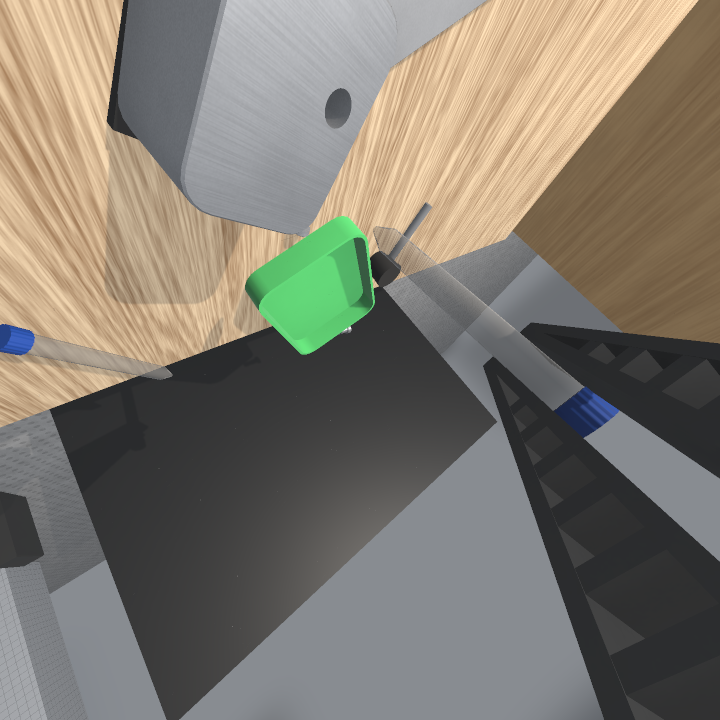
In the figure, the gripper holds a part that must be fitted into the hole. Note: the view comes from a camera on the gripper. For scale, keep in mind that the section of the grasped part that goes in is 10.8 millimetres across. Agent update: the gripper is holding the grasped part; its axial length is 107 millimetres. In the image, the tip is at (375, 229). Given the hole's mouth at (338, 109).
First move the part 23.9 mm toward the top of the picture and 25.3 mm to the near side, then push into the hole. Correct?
Not yet. Swing the part's tail end 9 degrees to the far side, pivoting on its tip. Then make that move, and push it straight in.
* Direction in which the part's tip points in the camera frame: [-0.55, -0.70, 0.45]
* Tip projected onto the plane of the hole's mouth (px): (341, 198)
